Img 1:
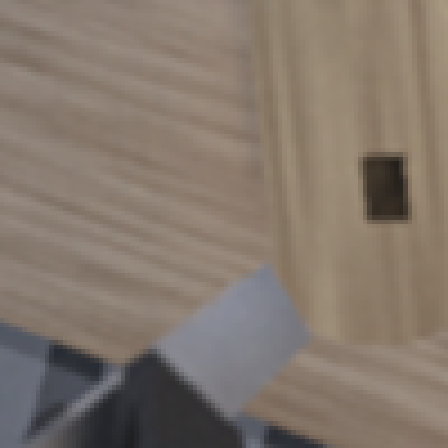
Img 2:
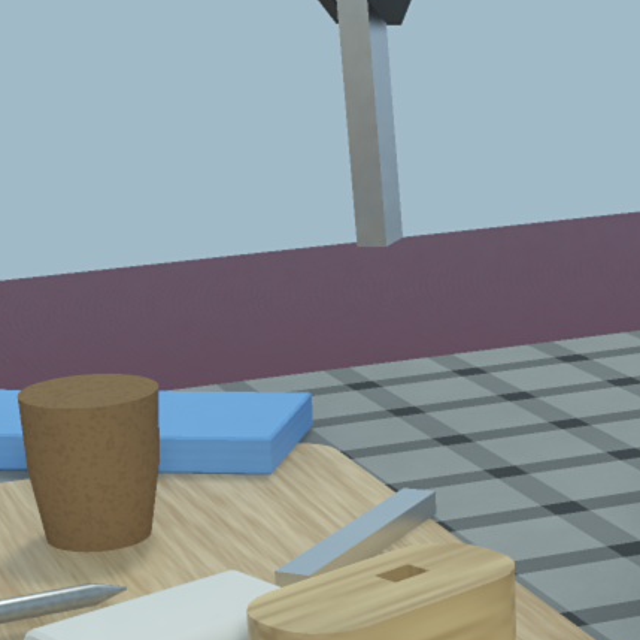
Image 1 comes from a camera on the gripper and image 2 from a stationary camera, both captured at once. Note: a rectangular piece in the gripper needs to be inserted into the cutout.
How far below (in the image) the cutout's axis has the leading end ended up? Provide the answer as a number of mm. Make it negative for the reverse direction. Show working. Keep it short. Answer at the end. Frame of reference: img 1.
Leading end at (267, 313), cutout at (385, 188)
Gap along the axis ≈ 56.7 mm
Pushed straight in, it lands at (403, 187)
Its miss has a component of 1.9 px up in the image
Scale that way ≈ 8.38 px/mm
Offset = 1.9 / 8.38 = 0.2 mm
Final answer: -0.2

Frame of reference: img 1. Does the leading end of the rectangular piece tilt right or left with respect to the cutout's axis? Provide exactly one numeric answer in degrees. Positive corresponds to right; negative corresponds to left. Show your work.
Leading end at (267, 313)
20 mm back along its center line: (203, 369)
If it were straight, that would be at (198, 376)
The difference has a component of 5.3 px right
At about 11.77 px/mm, that's 5.3 / 11.77 = 0.5 mm
Its back end leans asin(0.5 / 20) = 1° that way, so its leading end points left
Final answer: -1

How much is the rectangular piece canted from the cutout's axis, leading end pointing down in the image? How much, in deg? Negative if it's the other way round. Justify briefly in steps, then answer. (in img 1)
Leading end at (267, 313)
20 mm back along its center line: (203, 369)
If it were straight, that would be at (198, 376)
The difference has a component of 7.6 px up in the image
At about 11.89 px/mm, that's 7.6 / 11.89 = 0.6 mm
Its back end leans asin(0.6 / 20) = 2° that way, so its leading end points down in the image
Final answer: +2

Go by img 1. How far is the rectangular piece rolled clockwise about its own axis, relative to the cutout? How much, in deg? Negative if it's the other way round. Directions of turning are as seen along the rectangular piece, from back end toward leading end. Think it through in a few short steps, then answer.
Across its leading end, its midline runs from (244, 276) to (289, 350)
Matched to the cutout, that would run from (262, 270) to (271, 355)
So it's rolled about 27° counterclockwise
Final answer: -27
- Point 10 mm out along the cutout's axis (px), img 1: (365, 206)
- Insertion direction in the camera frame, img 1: [0.27, -0.16, 0.95]
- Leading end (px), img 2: (380, 242)
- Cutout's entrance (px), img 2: (402, 573)
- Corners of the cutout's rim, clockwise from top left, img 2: (374, 575), (408, 564), (429, 570), (395, 582)
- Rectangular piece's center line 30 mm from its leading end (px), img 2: (365, 57)
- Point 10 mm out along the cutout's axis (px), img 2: (399, 516)
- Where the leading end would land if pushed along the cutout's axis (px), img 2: (393, 570)
